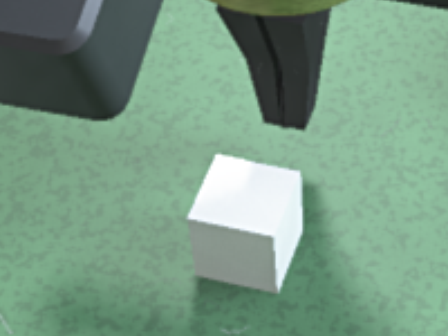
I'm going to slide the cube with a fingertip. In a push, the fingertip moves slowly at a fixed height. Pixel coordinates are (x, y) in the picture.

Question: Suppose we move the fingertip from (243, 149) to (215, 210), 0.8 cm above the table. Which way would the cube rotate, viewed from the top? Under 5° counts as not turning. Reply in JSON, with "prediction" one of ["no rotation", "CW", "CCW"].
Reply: {"prediction": "CCW"}
